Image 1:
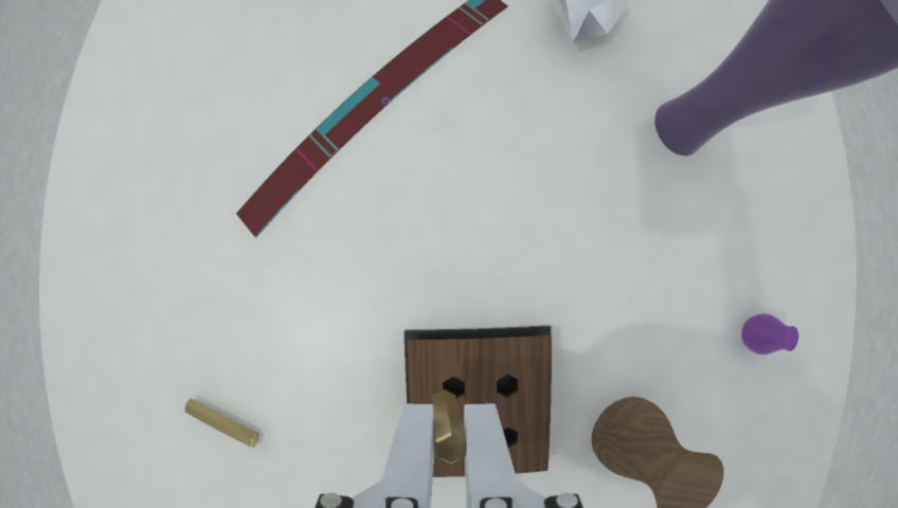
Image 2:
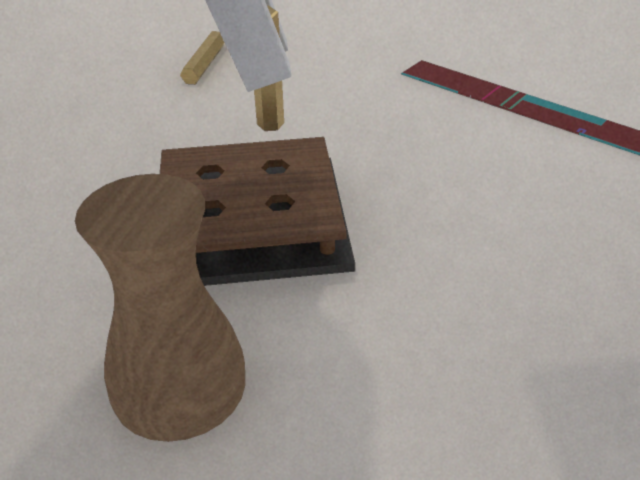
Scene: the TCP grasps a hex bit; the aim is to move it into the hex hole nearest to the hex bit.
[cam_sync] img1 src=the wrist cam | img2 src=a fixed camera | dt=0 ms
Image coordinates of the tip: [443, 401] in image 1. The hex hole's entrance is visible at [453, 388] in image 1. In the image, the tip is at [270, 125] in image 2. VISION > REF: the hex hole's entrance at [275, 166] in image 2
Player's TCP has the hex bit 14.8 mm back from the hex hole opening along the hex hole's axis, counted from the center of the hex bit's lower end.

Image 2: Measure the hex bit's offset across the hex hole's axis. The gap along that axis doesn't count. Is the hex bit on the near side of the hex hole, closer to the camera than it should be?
No

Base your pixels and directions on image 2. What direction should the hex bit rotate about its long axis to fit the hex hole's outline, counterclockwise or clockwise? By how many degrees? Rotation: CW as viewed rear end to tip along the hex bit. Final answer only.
counterclockwise, 1°
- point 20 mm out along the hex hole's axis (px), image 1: [453, 404]
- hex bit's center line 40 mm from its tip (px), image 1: [450, 446]
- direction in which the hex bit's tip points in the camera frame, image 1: [-0.06, 0.06, 1.00]
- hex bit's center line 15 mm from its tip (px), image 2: [268, 87]
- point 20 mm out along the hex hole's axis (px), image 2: [271, 117]
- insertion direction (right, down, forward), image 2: [0.02, 0.77, 0.63]
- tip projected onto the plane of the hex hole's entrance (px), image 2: [273, 161]
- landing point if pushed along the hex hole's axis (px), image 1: [444, 389]

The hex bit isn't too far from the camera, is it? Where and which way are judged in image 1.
Yes, it is.

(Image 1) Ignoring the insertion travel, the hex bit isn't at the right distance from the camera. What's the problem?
It's too far from the camera.
